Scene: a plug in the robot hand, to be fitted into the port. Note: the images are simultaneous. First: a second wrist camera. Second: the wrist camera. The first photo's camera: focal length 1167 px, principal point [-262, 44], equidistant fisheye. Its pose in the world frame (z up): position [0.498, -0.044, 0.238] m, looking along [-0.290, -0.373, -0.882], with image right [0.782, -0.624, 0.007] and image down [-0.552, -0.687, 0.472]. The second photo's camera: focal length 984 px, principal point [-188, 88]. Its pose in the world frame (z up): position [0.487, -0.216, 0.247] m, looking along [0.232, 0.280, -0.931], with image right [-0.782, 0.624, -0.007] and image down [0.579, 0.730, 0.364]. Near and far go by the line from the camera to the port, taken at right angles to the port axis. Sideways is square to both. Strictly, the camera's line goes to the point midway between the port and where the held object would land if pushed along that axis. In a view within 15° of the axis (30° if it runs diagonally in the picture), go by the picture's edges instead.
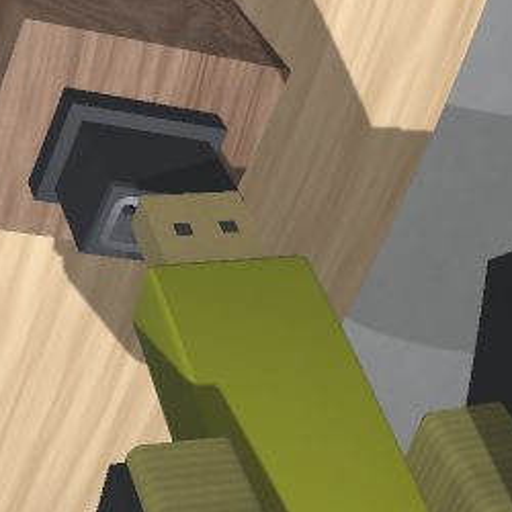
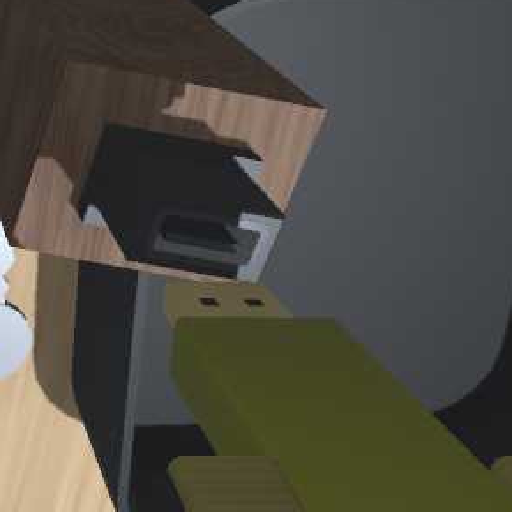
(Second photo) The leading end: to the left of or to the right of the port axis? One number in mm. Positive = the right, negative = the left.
-3.5
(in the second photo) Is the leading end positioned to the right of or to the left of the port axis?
left
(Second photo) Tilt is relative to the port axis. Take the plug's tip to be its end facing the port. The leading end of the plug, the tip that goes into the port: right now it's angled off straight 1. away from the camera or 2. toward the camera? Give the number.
1
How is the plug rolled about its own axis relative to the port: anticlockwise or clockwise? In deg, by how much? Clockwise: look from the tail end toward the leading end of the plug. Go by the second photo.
11° anticlockwise
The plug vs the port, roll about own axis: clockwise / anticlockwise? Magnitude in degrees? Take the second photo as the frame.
11° anticlockwise
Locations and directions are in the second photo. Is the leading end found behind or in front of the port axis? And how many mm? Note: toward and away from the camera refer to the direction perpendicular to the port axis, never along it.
4.7 mm behind
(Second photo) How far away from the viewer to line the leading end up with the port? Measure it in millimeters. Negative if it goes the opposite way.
-4.7
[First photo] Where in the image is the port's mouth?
[164, 229]
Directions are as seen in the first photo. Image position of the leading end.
[184, 207]
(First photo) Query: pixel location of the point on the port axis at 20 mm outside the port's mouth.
[220, 346]
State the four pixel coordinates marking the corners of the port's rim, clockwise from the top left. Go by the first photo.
[123, 203], [219, 217], [202, 252], [107, 240]
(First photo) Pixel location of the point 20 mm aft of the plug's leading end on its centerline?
[244, 344]
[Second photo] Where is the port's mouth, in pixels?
[206, 240]
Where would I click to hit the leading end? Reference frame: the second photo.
[211, 297]
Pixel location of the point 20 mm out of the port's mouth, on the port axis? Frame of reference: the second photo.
[274, 334]
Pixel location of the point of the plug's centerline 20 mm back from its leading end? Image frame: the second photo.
[282, 385]
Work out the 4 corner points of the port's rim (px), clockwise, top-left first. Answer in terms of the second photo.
[165, 213], [261, 231], [247, 266], [152, 249]
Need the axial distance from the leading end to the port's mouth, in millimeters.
4.0
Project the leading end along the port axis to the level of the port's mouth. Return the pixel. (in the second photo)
[200, 280]
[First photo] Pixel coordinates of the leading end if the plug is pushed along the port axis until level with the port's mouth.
[173, 186]
